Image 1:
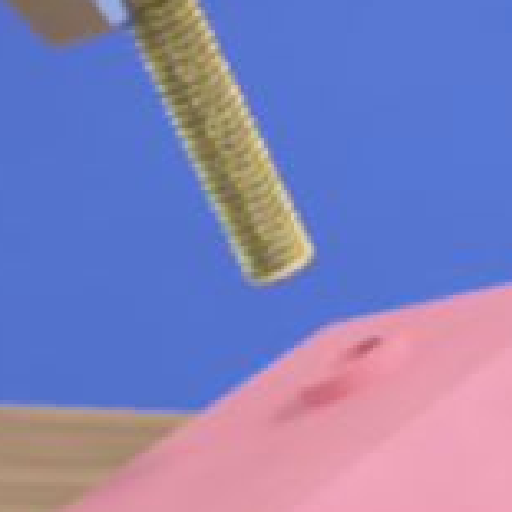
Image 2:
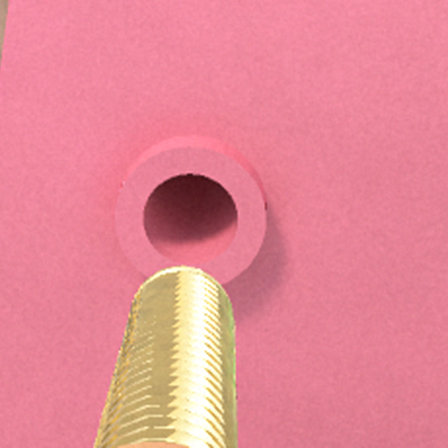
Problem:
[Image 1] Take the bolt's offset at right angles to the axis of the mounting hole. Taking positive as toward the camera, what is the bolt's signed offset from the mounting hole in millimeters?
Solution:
-2.3 mm
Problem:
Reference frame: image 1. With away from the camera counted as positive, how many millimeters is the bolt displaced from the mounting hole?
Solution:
2.3 mm
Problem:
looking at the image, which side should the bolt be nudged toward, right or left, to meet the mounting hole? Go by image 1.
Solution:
right
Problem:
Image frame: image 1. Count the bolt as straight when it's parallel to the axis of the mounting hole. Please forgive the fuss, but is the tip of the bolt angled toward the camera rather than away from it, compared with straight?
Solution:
No
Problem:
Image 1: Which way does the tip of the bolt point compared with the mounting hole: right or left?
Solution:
Left
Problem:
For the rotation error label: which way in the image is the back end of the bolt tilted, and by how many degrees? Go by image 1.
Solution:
Right, 5°
